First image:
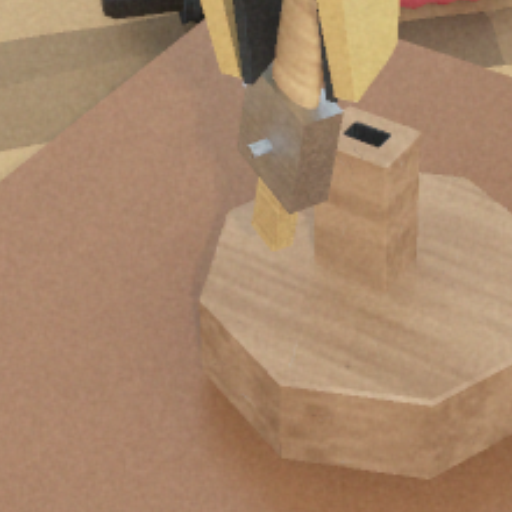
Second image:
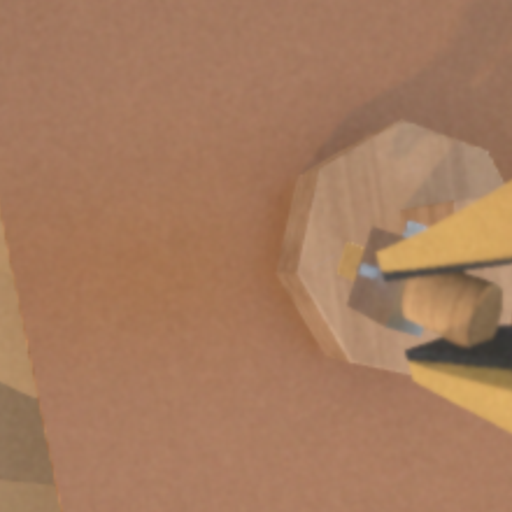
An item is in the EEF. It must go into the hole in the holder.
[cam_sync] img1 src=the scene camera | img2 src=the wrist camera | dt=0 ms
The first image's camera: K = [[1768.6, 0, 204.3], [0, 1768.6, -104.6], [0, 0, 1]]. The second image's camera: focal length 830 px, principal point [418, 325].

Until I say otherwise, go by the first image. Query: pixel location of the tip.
[272, 235]
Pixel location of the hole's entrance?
[367, 134]
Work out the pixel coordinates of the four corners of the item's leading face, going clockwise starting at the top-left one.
[250, 224], [271, 217], [293, 245], [272, 253]
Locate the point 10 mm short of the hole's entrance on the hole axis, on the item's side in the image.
[367, 79]
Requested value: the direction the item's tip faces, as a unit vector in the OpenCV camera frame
[-0.09, 0.81, 0.58]
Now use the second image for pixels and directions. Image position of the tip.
[349, 259]
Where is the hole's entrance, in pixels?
[482, 230]
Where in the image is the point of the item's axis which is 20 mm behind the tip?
[395, 279]
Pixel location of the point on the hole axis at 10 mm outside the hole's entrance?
[510, 228]
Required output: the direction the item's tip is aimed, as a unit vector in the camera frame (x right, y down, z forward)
[-0.44, -0.23, 0.87]
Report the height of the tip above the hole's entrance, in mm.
0.9
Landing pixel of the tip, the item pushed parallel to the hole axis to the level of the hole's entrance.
[347, 259]
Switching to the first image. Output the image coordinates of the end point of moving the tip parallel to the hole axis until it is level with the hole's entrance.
[272, 239]
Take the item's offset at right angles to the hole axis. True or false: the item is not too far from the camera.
True
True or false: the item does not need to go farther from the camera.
False
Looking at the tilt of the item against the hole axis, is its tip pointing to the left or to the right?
left
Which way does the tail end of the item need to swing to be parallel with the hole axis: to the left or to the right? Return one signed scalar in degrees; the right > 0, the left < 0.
-7
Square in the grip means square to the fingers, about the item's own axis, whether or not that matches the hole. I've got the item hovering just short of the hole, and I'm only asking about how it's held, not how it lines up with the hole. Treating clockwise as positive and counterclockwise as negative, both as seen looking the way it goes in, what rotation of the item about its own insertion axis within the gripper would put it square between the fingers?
-32°
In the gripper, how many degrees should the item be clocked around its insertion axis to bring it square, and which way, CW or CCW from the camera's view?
32° CCW
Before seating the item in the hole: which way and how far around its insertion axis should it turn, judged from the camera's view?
counterclockwise 24°
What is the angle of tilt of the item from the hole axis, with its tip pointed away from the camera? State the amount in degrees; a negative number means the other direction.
7
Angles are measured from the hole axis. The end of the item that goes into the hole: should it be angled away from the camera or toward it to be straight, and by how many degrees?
Toward the camera, 7°
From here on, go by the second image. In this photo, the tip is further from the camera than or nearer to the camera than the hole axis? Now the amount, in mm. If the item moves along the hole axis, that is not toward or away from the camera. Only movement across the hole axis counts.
28.4 mm nearer
